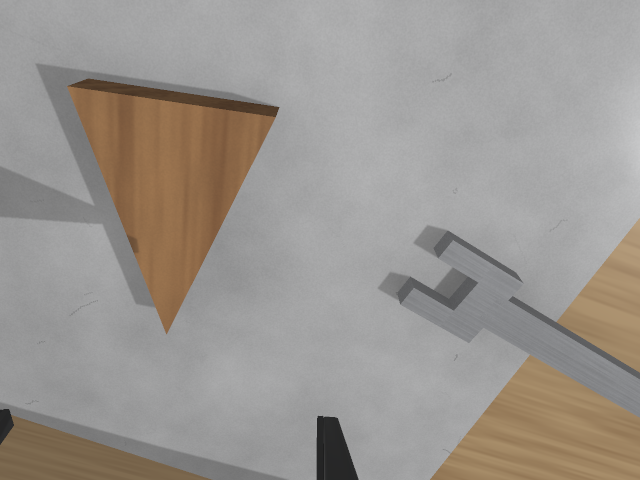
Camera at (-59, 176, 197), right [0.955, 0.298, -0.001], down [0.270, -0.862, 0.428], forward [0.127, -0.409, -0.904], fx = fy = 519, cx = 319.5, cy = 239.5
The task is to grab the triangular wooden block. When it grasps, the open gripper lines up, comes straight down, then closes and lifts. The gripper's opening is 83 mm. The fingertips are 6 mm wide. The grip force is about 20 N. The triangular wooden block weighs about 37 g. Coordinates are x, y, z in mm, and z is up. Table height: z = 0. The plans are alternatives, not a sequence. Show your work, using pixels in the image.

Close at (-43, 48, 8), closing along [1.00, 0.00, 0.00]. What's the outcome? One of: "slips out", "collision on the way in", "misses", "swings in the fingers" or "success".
Open fingertips: (174, 290) and (358, 338)
Their height above the table: 8 mm
Way in: a finger hits the triangular wooden block at (166, 307).
Answer: collision on the way in

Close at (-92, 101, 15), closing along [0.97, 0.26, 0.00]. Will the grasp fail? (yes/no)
Open fingertips: (61, 174) and (286, 183)
Their height above the table: 15 mm
Way in: clear.
The fingers overlap it by 3 mm from their tips.
Width at the pads: 51 mm
Once gripped, the pads press on it about 20° from head-on.
Weight: about 37 g
Center of mass: (176, 182), 4 mm horizontally from the middle of where it's gripped
The pads can hold that.
Answer: no

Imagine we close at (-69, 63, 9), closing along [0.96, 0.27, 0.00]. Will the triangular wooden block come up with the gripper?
Open fingertips: (117, 272) and (318, 277)
Their height above the table: 9 mm
Way in: clear.
The fingers overlap it by 8 mm from their tips.
Width at the pads: 17 mm
Once gripped, the pads press on it about 20° from head-on.
Weight: about 37 g
Center of mass: (176, 182), 40 mm horizontally from the middle of where it's gripped
The pads can hold that.
Answer: Yes.

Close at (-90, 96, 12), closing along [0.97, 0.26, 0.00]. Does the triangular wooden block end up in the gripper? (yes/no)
Open fingertips: (71, 185) and (291, 193)
Their height above the table: 12 mm
Way in: clear.
The fingers overlap it by 6 mm from their tips.
Width at the pads: 47 mm
Once gripped, the pads press on it about 20° from head-on.
Weight: about 37 g
Center of mass: (176, 182), 2 mm horizontally from the middle of where it's gripped
The pads can hold that.
Answer: yes

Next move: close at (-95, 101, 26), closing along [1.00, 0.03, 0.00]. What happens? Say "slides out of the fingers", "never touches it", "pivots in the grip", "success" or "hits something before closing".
Open fingertips: (36, 156) and (274, 216)
Their height above the table: 26 mm
Way in: clear.
Between the pads: nothing. They close 8 mm short of it.
Answer: never touches it
